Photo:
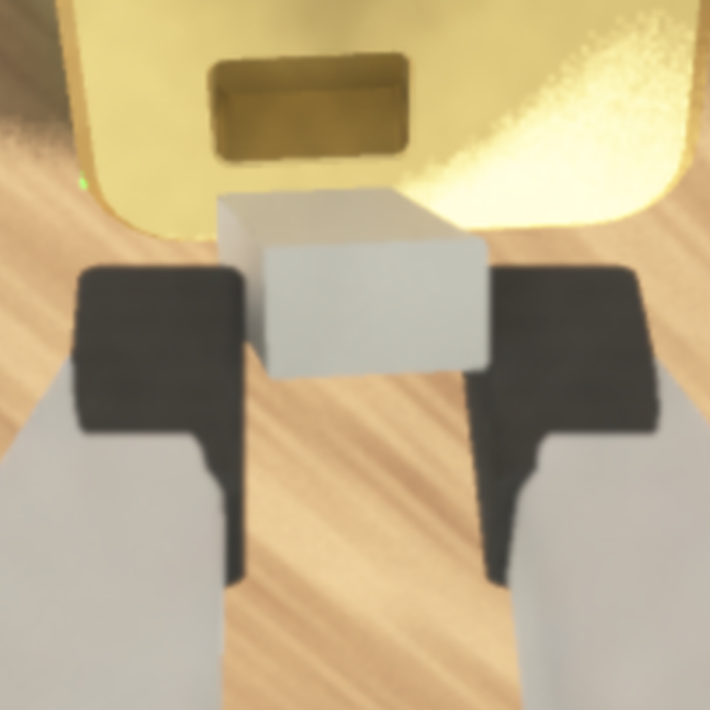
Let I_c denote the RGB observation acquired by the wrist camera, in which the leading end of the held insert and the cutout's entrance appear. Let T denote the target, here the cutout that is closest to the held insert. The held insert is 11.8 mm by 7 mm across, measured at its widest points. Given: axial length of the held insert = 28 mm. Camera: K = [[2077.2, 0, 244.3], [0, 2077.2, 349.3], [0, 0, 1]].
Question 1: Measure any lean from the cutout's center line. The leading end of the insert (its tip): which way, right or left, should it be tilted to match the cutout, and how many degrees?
Right, 7°
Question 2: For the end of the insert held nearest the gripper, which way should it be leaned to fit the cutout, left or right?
left
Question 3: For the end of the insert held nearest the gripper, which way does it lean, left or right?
right
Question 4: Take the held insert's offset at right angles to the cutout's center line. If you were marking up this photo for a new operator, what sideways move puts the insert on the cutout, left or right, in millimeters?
Right, 1 mm
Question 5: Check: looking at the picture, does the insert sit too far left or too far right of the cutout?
Too far left
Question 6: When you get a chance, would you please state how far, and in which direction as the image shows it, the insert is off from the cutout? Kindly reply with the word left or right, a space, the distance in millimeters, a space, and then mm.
left 1 mm
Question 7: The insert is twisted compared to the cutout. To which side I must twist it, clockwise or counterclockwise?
Counterclockwise
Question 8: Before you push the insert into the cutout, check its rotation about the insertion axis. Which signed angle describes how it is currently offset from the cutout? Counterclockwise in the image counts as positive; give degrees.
-3°
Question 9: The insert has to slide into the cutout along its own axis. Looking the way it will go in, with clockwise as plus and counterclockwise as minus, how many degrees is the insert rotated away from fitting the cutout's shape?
+3°
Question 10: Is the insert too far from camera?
Yes
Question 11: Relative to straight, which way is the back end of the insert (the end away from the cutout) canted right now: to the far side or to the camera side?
Camera side
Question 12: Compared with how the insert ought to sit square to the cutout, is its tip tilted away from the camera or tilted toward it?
Away from the camera
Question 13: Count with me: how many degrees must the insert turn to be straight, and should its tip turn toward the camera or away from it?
33 degrees, toward the camera.
